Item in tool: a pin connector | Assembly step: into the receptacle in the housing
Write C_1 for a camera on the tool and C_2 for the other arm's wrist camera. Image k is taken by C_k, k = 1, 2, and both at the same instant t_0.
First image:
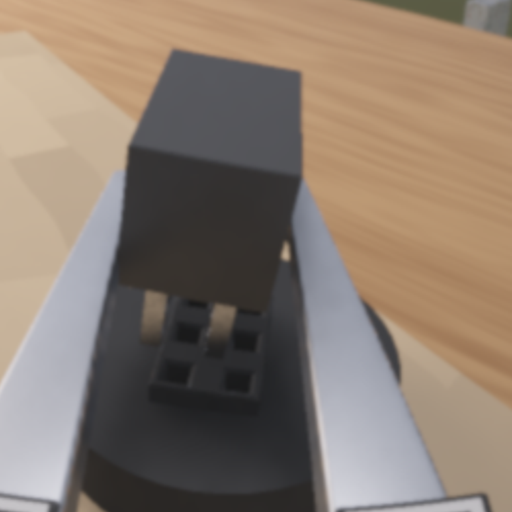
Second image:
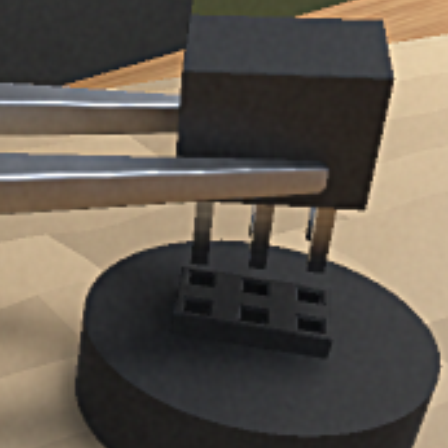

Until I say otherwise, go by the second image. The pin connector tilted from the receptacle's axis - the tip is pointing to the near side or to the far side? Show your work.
Tip at (257, 247)
30 mm back along its center line: (275, 120)
If it were straight, that would be at (287, 114)
The difference has a component of 6.4 px to the near side
At about 1.87 px/mm, that's 6.4 / 1.87 = 3.4 mm
Its top leans asin(3.4 / 30) = 7° that way, so its tip points to the far side
So: far side

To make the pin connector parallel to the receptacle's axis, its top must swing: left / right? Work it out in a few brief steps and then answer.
Tip at (257, 247)
30 mm back along its center line: (275, 120)
If it were straight, that would be at (287, 114)
The difference has a component of 10.2 px left
At about 5.16 px/mm, that's 10.2 / 5.16 = 2.0 mm
Its top leans asin(2.0 / 30) = 4° that way, so its tip points right
So: right

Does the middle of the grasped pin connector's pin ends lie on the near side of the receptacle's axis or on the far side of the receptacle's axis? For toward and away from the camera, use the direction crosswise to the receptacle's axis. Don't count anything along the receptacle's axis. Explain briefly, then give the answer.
The second image: tip at (257, 247), receptacle at (254, 300)
The first image: tip at (192, 302), receptacle at (216, 336)
Let g be the gap along the axis, d the offset away from the second image's camera, and s the offset to the right in the second image
s ≈ -1.9 mm
In the second image it looks 11.1 mm out along the axis: 0.87 g + 0.5 d = 11.1
In the first image it looks -5.4 mm across the axis (right is positive): -0.99 d + 0.17 s = -5.4
Solving: g = 9.8 mm, d = 5.1 mm
So: far side

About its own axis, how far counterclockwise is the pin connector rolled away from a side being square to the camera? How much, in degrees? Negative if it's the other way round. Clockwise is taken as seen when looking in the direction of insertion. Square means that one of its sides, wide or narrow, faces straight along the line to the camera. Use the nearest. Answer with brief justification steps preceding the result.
Across its tip, its midline runs from (192, 243) to (323, 252)
Square to the camera, that would run from (192, 241) to (323, 254)
So it's rolled about 4° counterclockwise
So: 4

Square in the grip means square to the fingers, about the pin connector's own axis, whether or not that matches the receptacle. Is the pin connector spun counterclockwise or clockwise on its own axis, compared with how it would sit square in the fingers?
clockwise
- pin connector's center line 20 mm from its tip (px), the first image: (206, 225)
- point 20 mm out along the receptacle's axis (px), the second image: (273, 217)
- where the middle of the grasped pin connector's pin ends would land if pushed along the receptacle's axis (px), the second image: (248, 287)
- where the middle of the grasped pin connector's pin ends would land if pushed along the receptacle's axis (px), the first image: (190, 338)

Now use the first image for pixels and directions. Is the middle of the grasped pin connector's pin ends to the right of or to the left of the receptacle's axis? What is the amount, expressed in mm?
5.4 mm left

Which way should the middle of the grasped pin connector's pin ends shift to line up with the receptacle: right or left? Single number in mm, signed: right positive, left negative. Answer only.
5.4

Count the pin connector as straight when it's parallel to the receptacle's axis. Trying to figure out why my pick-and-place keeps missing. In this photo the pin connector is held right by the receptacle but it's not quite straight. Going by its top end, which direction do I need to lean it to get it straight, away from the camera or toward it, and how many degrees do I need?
Away from the camera, 5°

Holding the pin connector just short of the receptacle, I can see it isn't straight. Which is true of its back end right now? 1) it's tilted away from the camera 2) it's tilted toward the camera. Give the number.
2
